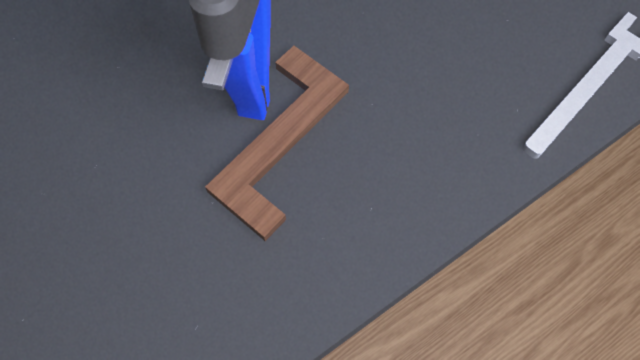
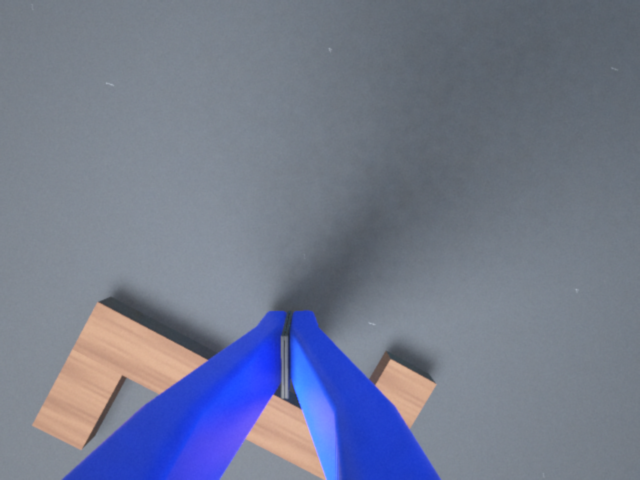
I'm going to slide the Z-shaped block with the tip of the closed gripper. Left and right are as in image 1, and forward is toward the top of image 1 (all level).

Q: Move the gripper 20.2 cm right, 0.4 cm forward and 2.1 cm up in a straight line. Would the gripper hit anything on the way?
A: Yes.
